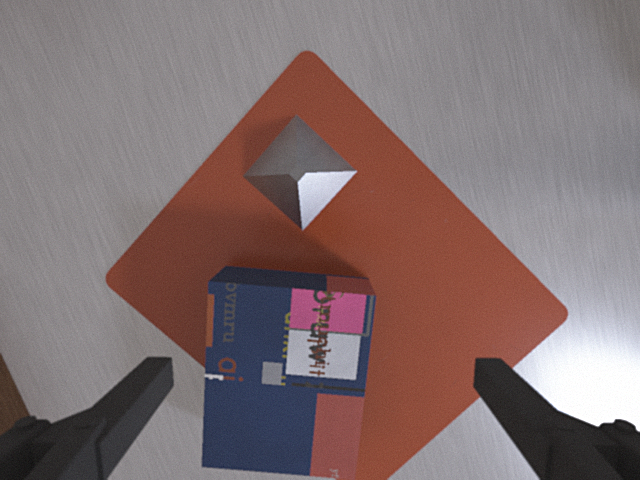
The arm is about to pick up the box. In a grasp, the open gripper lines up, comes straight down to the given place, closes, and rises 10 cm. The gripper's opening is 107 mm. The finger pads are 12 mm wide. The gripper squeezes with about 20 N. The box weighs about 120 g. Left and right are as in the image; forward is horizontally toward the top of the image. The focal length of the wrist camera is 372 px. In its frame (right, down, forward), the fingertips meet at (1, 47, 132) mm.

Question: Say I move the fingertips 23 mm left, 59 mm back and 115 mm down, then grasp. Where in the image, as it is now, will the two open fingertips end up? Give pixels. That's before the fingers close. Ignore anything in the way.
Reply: (211, 364) and (367, 365)

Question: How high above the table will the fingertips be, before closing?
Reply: 14 mm

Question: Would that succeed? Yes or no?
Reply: Yes
